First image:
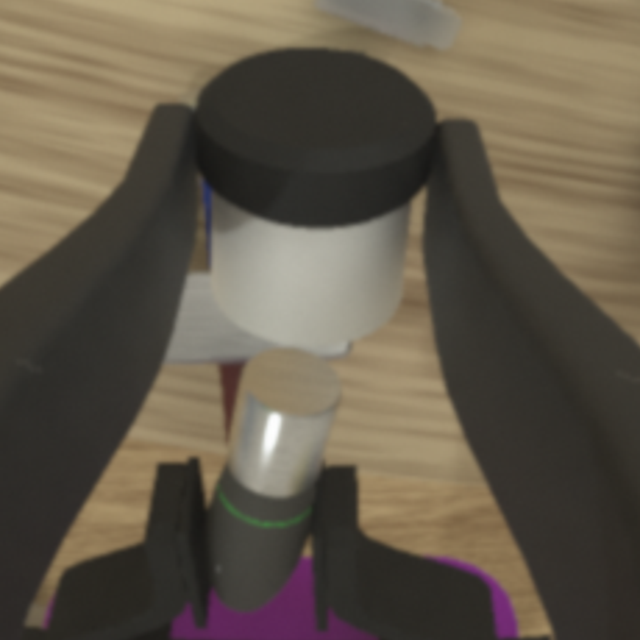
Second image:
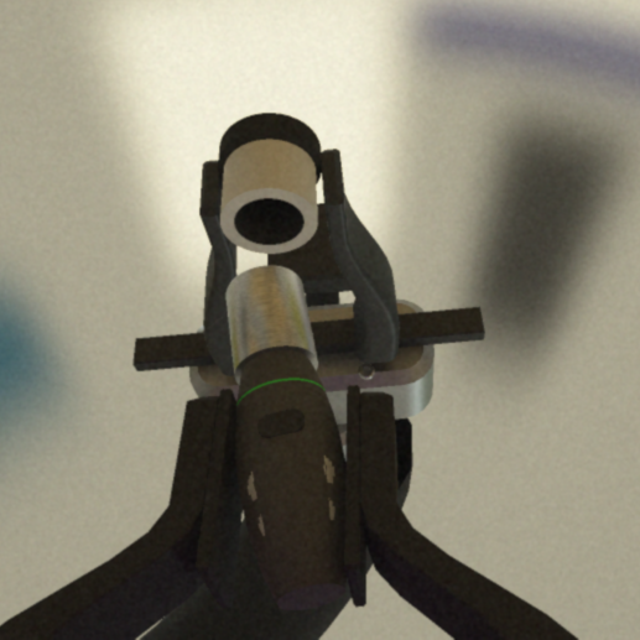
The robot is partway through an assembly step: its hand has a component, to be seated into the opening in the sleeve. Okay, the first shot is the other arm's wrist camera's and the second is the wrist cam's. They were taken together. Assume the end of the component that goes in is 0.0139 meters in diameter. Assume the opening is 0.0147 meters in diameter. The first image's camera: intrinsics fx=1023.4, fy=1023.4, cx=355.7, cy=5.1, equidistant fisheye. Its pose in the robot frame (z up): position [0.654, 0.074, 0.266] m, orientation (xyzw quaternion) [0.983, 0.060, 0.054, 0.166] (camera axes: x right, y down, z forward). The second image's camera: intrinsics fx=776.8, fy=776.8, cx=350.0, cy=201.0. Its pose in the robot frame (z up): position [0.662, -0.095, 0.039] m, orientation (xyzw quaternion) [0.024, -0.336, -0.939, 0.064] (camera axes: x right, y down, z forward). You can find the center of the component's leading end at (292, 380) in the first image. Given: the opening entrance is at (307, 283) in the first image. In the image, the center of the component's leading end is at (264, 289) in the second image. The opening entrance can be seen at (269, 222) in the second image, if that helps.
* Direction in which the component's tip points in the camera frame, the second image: [-0.20, -0.71, 0.68]
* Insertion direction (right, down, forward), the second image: [-0.06, -0.72, 0.69]
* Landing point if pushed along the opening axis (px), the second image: (266, 182)

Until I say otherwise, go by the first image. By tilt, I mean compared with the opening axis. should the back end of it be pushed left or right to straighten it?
right

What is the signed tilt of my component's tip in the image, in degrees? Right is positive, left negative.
8°

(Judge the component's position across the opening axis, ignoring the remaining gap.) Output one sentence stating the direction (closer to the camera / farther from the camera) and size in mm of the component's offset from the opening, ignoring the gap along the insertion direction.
The component is 12.1 mm farther from the camera.
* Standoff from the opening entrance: 27.3 mm

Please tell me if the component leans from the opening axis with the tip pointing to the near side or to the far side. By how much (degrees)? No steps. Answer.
0°
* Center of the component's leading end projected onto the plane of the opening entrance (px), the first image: (299, 219)

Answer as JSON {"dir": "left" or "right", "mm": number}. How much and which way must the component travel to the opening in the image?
{"dir": "right", "mm": 1.2}

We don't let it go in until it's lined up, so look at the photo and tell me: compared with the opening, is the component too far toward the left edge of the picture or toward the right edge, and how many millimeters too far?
Toward the left edge, 1.2 mm
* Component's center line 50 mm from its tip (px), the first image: (244, 581)
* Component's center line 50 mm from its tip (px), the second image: (308, 575)

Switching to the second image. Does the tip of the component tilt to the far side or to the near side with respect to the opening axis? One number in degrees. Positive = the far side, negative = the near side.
+1
